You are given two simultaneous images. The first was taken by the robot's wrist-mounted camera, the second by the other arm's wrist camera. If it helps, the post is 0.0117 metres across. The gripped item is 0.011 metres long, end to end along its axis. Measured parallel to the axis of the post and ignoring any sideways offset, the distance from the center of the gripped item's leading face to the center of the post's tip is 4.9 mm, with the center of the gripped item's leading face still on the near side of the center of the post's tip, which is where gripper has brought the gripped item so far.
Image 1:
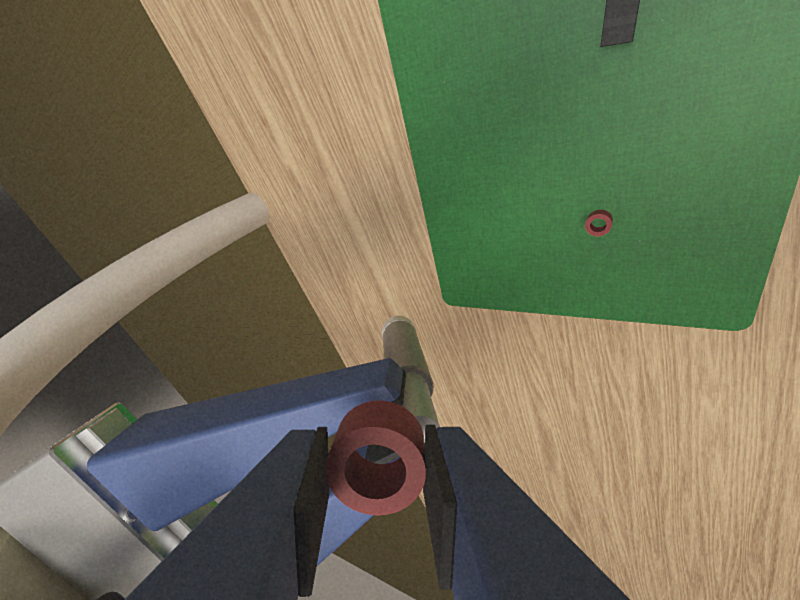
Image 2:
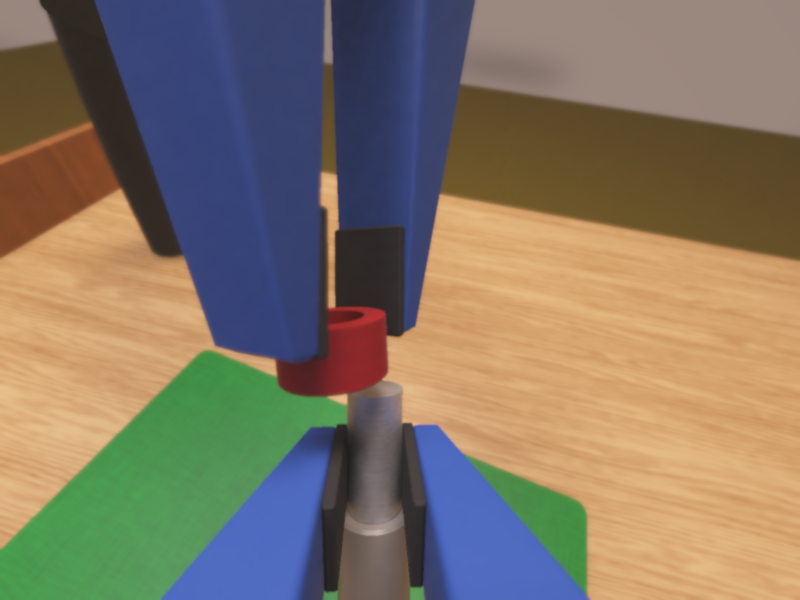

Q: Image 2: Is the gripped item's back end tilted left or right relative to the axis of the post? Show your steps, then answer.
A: Leading end at x=334, y=374
10 mm back along its center line: x=330, y=322
If it were straight, that would be at x=334, y=321
The difference has a component of 3.8 px left
At about 5.48 px/mm, that's 3.8 / 5.48 = 0.7 mm
Its back end leans asin(0.7 / 10) = 4° that way, so its leading end points right
So: Left
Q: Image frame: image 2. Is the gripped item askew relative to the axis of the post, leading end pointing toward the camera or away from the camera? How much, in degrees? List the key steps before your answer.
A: If it were straight, the gripped item would be seen about 74° from end-on
It's seen about 70° from end-on
Its back end leans 74 - 70 = 4° toward the camera, so its leading end points away from the camera
So: 4° away
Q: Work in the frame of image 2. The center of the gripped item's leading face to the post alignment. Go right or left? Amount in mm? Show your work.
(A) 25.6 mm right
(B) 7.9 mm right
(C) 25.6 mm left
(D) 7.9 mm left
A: Leading end at x=334, y=374, post at x=374, y=388
Gap along the axis ≈ 4.9 mm
Pushed straight on, it lands at x=334, y=399
Its miss has a component of 40.1 px left
Scale that way ≈ 5.05 px/mm
Offset = 40.1 / 5.05 = 7.9 mm
So: B
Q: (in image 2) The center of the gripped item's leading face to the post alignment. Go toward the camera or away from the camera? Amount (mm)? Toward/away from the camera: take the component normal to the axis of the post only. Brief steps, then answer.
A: Image 2: leading end at x=334, y=374, post at x=374, y=388
Image 1: leading end at x=380, y=440, post at x=418, y=436
Let g be the gap along the axis, d the offset away from image 2's camera, and s the offset to the right in image 2
s ≈ -7.9 mm
In image 2 it looks 2.6 mm out along the axis: 0.95 g + 0.31 d + 0.02 s = 2.6
In image 1 it looks -8.9 mm across the axis (right is positive): 0.9 d + 0.44 s = -8.9
Solving: g = 4.9 mm, d = -6.0 mm
So: 6.0 mm away
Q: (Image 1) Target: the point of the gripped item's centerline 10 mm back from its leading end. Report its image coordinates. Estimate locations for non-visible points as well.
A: x=375, y=468
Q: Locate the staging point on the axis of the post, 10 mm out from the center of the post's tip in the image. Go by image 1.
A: x=423, y=463
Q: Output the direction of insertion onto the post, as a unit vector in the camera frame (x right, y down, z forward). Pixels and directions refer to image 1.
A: [-0.06, -0.22, 0.97]
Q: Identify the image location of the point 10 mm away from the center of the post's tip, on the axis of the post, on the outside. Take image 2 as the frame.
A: x=375, y=340
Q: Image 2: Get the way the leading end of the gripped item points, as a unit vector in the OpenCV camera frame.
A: [0.05, 0.99, 0.16]
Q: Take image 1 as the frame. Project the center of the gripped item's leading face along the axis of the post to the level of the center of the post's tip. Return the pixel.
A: x=380, y=428
